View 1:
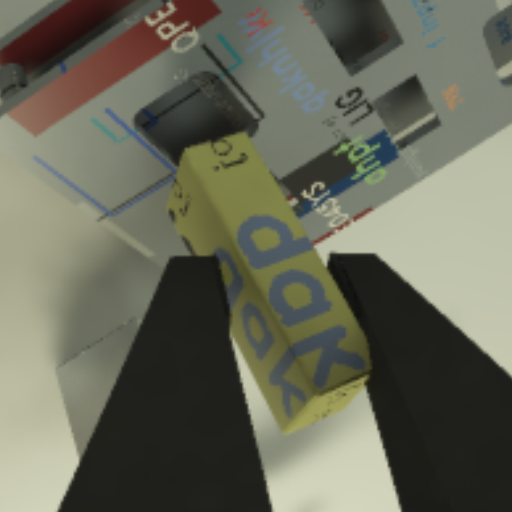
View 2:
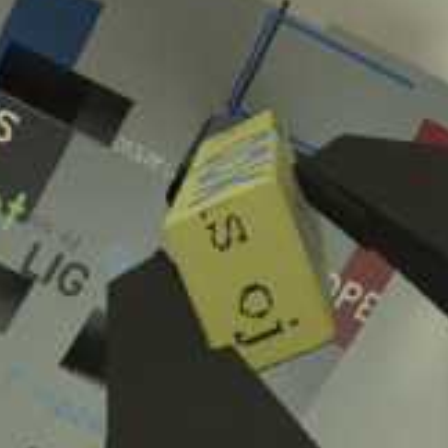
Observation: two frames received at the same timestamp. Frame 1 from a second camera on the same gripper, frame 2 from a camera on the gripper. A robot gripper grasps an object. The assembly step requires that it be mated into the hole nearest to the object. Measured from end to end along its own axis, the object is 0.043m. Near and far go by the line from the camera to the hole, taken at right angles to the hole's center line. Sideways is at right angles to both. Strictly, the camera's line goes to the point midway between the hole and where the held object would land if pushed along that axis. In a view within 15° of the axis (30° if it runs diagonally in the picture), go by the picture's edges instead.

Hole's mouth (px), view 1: (198, 124)
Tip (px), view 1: (204, 169)
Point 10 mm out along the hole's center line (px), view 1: (218, 169)
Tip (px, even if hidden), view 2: (260, 184)
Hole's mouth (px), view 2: (250, 189)
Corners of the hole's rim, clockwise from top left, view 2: (211, 105), (340, 171), (285, 269), (157, 206)
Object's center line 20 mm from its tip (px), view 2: (257, 221)
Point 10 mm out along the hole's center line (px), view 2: (261, 208)
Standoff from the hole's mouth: 7.7 mm
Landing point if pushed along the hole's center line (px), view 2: (252, 170)
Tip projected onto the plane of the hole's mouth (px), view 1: (188, 135)
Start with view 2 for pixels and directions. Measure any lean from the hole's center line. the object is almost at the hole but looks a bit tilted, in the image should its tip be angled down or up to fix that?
its tip should be angled up.
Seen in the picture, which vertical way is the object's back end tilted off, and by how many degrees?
Up, 2°
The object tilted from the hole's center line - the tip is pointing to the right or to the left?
Right
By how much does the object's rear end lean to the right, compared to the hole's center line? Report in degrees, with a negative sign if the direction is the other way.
-10
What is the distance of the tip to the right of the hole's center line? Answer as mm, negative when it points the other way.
0.0
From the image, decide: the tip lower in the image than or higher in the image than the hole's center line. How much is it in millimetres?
2.7 mm higher
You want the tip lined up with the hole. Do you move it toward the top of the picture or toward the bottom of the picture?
Down
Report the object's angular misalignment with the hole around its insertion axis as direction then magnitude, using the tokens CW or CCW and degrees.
CW 37
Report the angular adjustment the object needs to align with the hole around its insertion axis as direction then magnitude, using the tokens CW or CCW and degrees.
CCW 37
